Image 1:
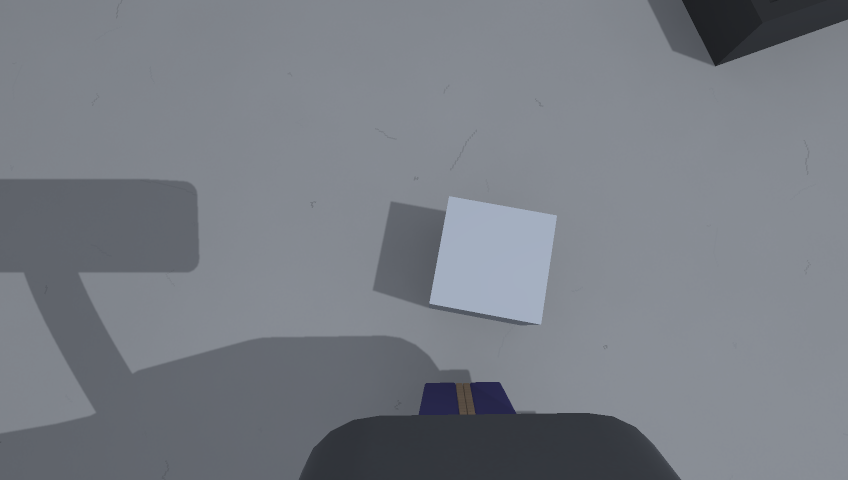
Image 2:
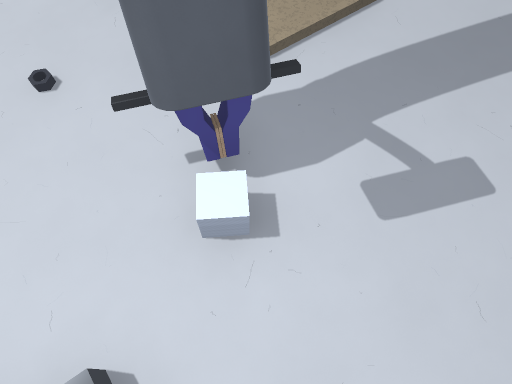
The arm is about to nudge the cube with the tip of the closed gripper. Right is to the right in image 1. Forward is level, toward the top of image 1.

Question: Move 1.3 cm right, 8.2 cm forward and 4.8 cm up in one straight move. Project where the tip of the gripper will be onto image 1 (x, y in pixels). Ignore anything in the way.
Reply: (523, 93)

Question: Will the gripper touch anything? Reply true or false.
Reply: true

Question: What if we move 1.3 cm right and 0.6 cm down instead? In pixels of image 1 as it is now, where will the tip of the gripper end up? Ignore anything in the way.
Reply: (501, 409)

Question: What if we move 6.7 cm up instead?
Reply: (487, 473)

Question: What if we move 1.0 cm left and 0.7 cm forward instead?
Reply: (429, 389)
